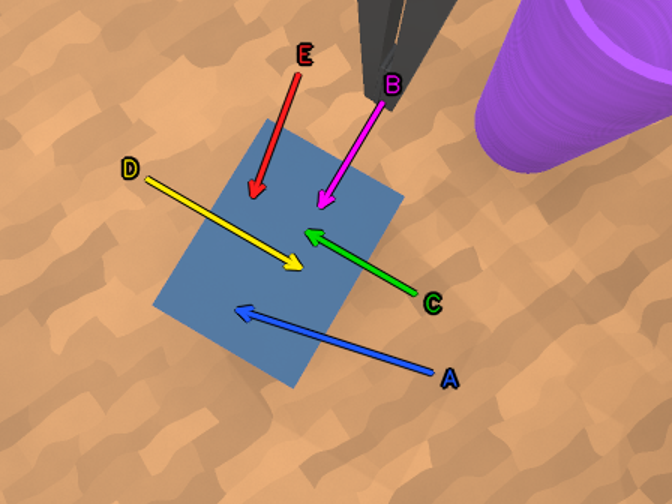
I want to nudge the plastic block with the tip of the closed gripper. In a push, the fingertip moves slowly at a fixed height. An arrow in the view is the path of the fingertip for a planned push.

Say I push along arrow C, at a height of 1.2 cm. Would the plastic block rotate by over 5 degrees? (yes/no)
yes
